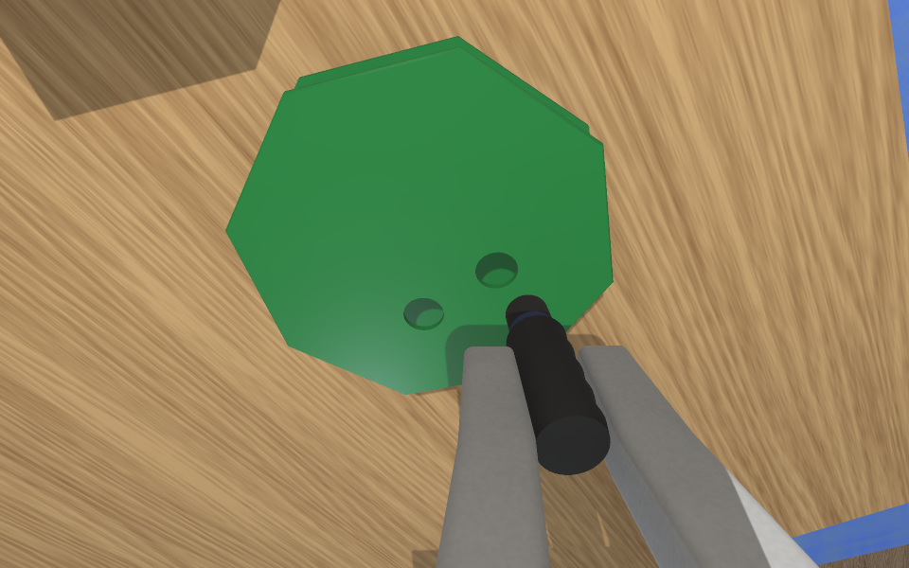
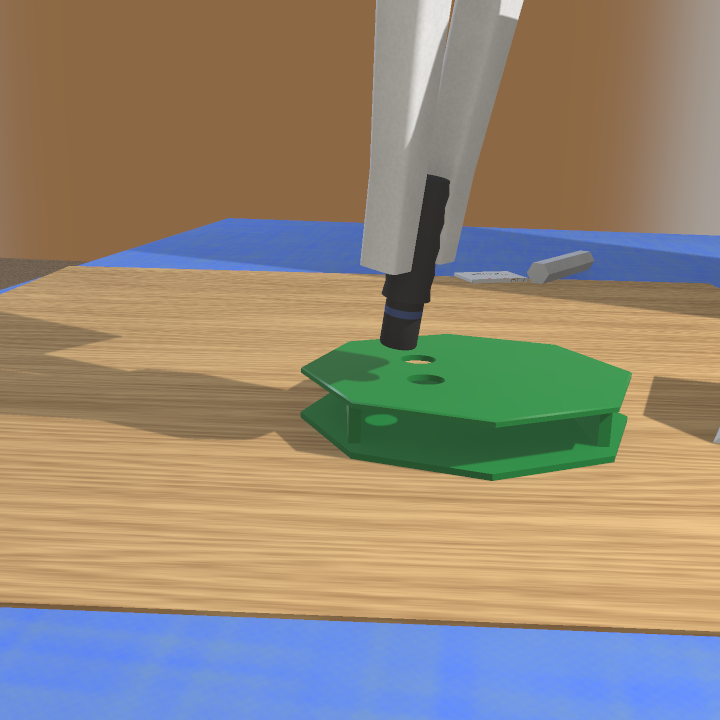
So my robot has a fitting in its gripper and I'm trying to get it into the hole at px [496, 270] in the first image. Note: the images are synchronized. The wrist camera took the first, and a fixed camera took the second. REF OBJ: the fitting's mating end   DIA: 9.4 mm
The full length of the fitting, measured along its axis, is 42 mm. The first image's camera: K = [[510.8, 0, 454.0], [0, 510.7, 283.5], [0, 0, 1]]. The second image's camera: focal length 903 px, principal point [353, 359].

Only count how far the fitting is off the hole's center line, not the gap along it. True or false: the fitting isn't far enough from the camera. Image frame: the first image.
False
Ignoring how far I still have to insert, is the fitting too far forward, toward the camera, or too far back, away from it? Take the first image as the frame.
It's too far back.
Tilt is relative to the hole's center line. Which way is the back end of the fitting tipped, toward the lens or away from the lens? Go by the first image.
Toward the lens
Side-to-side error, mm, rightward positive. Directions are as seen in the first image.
5 mm
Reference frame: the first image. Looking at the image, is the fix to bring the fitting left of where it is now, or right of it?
The fix is to bring it left.
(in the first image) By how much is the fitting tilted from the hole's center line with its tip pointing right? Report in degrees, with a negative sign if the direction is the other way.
-2.8
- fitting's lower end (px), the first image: [526, 312]
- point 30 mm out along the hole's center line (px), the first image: [511, 358]
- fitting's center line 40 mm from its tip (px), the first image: [569, 438]
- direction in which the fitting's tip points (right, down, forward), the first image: [-0.03, -0.42, 0.91]
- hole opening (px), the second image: [425, 379]
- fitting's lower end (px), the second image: [397, 344]
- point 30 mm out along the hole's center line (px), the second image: [430, 262]
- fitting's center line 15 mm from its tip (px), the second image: [407, 286]
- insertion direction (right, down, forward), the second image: [-0.02, 0.97, 0.24]
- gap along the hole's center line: 10 mm
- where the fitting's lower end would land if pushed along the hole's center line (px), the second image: [396, 381]
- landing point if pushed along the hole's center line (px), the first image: [520, 288]
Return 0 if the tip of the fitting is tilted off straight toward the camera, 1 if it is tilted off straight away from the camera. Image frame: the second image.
1
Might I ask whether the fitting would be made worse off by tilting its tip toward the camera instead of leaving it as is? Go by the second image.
No
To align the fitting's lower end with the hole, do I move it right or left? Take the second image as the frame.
right
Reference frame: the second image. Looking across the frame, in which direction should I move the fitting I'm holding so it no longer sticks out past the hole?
To the right.
